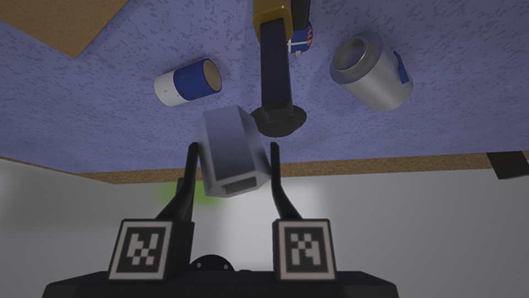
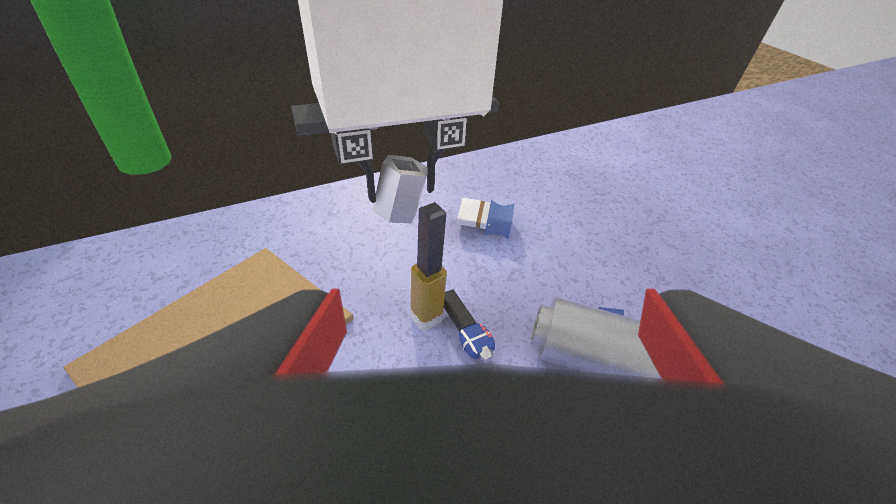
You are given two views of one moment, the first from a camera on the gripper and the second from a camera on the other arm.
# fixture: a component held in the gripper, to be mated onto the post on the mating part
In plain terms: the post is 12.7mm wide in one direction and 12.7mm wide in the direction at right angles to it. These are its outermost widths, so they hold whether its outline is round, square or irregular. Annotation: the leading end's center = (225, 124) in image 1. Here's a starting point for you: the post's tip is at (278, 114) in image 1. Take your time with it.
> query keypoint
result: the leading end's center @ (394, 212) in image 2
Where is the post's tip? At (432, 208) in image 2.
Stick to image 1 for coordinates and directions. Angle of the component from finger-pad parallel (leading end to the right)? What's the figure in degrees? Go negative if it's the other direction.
-15.9

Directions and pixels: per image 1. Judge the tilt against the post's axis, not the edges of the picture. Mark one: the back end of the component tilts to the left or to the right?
right

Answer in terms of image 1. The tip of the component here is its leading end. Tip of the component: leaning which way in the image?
Left

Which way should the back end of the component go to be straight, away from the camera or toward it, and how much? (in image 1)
Away from the camera, 6.8 degrees.

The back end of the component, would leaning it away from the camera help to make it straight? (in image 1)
Yes

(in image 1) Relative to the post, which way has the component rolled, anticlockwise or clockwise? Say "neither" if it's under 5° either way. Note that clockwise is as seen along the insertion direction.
Clockwise

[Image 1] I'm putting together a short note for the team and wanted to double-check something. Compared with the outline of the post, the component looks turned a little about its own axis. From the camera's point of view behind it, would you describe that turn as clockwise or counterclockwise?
Clockwise

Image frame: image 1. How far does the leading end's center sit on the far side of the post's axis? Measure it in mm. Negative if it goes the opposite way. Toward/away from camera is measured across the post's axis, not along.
3

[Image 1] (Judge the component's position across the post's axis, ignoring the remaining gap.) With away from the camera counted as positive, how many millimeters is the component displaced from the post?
3 mm
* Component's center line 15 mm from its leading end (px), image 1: (232, 153)
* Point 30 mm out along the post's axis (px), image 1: (282, 180)
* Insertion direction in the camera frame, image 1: [-0.01, -0.93, 0.36]
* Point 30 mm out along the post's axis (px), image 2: (435, 165)
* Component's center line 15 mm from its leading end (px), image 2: (400, 189)
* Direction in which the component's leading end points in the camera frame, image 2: [-0.28, 0.81, 0.52]
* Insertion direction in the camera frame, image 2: [-0.07, 0.71, 0.70]
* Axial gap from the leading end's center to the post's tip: 4 mm
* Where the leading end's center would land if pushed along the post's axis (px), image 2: (394, 217)
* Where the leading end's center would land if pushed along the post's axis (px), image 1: (225, 117)

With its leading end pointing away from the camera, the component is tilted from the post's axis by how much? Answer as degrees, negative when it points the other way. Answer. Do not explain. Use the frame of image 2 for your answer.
-10.6
